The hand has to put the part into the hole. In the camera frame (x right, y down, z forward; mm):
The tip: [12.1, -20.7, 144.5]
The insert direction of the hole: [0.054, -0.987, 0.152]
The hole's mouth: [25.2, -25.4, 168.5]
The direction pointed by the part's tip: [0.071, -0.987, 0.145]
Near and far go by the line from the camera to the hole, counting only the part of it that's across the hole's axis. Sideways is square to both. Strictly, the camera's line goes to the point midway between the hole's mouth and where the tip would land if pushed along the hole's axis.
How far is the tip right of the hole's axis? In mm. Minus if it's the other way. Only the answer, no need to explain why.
-10.1
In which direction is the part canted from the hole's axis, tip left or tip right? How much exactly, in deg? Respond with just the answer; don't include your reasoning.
right, 1°
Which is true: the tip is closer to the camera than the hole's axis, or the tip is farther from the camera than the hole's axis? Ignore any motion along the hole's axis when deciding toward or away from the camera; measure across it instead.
closer
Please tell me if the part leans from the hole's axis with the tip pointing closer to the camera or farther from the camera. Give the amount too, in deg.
0°
